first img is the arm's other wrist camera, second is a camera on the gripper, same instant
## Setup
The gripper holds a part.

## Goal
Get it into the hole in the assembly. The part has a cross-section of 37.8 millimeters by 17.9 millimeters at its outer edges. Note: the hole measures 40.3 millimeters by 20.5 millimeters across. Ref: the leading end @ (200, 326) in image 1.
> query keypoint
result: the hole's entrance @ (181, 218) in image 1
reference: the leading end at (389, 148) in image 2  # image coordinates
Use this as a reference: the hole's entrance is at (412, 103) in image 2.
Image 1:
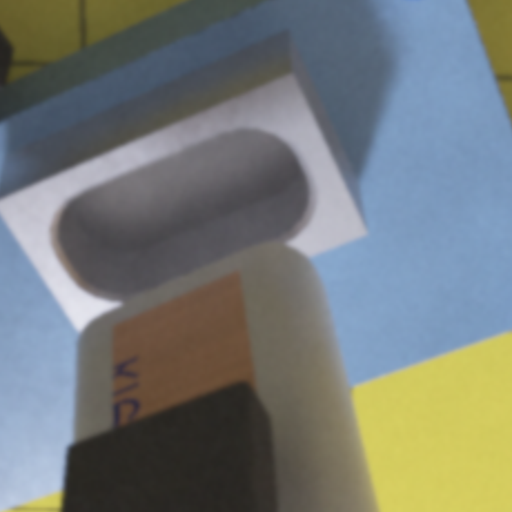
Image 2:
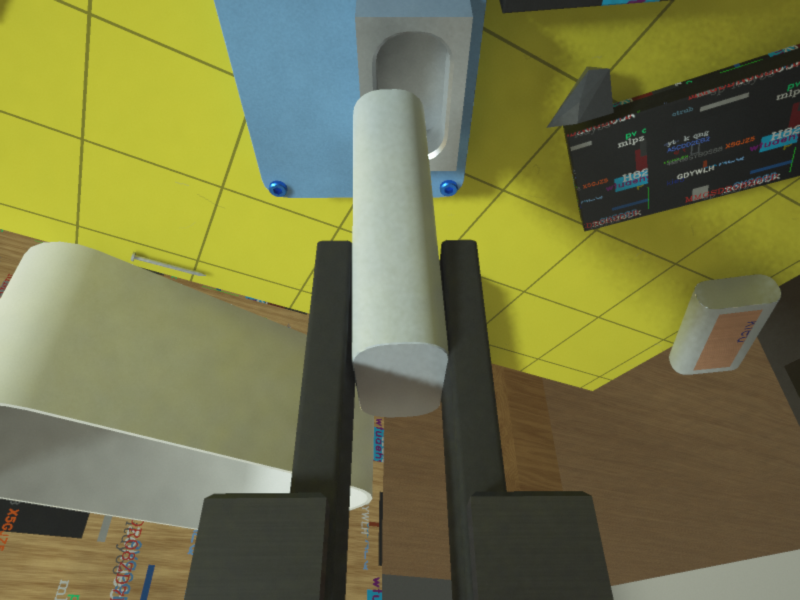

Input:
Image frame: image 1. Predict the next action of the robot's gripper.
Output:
Swing the part's back end 3 deg left and 4 deg away from the camera, pivoting on its leading end. Move the part 3.1 mm left and 5.7 mm toward the camera. Then push it straight in.

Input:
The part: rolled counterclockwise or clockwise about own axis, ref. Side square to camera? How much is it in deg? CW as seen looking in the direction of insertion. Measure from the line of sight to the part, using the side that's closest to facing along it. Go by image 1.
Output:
counterclockwise, 21 deg

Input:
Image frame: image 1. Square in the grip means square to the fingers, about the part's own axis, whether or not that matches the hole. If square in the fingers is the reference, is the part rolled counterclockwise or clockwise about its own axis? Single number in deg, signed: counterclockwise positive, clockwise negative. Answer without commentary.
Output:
0
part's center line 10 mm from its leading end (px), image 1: (204, 365)
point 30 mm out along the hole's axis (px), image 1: (178, 335)
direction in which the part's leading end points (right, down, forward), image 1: [-0.03, -0.60, 0.80]
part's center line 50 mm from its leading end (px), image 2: (396, 307)
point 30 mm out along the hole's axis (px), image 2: (414, 172)
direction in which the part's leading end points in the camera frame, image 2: [-0.04, -0.85, 0.52]
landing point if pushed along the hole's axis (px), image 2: (389, 104)
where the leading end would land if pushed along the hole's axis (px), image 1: (201, 250)

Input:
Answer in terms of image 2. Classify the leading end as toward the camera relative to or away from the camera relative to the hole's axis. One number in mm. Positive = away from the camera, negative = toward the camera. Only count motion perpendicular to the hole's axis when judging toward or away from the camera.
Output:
+0.2

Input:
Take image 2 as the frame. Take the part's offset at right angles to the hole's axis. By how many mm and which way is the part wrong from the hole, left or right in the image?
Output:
6.5 mm left

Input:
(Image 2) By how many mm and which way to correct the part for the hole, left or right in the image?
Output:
6.5 mm right
